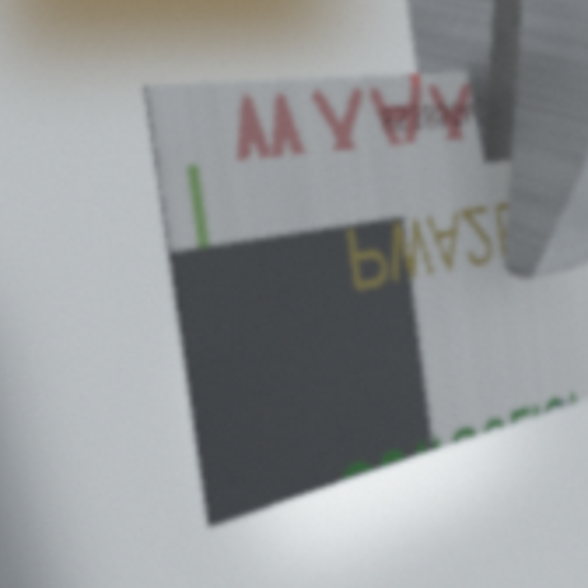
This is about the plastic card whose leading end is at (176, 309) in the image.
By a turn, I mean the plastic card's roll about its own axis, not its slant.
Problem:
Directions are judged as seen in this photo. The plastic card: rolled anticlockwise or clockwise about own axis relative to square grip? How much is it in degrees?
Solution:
anticlockwise, 19.0°

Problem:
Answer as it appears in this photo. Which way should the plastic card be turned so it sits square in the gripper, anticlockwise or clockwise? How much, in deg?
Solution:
clockwise, 19.0°

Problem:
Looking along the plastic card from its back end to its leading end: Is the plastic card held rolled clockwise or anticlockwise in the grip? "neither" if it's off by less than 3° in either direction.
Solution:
clockwise

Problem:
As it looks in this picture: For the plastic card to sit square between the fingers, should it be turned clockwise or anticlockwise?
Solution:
clockwise
